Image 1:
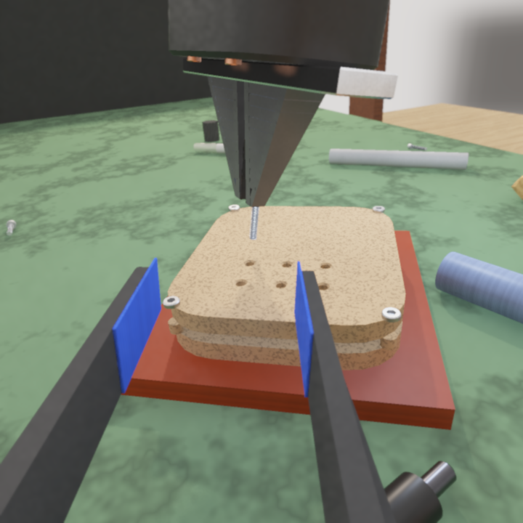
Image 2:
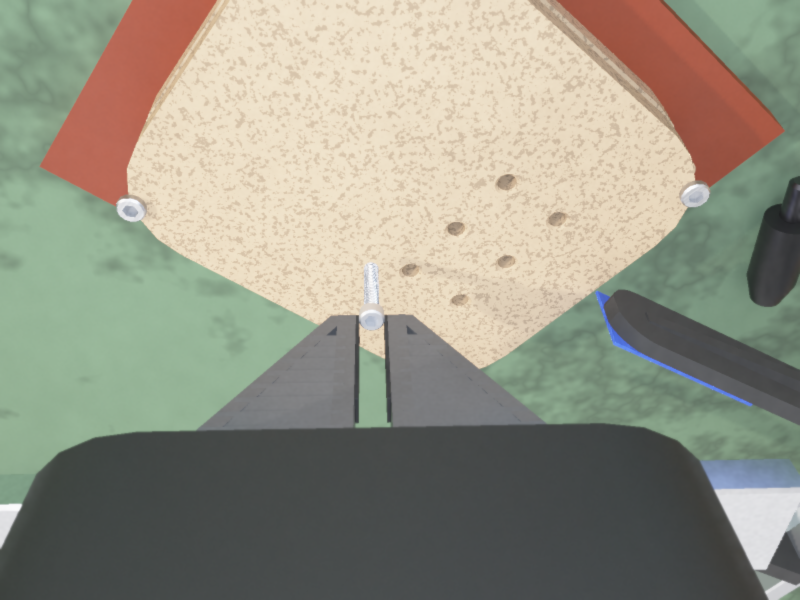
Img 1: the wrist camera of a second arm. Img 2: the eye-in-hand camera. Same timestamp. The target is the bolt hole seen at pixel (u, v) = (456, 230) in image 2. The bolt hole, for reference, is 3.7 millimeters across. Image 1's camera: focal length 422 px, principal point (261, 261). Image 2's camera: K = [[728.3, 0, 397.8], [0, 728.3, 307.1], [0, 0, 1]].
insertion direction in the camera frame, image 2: [-0.03, -0.71, 0.71]
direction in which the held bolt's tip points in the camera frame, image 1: [-0.08, 0.91, 0.41]
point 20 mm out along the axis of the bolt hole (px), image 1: (284, 215)
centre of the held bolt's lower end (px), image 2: (371, 268)
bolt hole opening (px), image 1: (286, 264)
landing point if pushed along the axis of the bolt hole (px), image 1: (253, 250)
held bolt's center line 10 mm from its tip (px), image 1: (254, 215)
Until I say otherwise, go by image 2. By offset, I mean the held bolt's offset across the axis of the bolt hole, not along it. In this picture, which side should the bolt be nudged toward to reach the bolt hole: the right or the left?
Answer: It should be nudged toward the right.
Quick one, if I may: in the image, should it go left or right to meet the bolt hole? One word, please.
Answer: right
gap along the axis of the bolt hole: 5.4 mm
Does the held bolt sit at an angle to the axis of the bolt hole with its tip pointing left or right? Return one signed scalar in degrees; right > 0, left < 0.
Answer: -1.2
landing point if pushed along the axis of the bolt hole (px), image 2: (371, 250)
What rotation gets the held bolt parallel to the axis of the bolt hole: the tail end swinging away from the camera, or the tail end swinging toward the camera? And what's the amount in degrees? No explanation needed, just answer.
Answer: 9.6° away
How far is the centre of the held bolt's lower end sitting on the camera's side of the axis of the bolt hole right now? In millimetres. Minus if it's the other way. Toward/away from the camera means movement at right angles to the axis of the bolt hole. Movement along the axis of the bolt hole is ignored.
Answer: -3.9
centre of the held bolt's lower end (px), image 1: (252, 238)
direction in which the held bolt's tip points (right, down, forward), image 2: [-0.04, -0.58, 0.81]
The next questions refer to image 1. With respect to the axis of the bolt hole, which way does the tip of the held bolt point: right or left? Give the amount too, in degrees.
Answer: 8.8° left
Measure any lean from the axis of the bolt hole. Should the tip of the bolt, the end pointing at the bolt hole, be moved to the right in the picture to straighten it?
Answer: Yes
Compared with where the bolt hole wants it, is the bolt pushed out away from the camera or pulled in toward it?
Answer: Pushed out
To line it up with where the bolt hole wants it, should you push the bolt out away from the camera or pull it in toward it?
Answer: Pull in
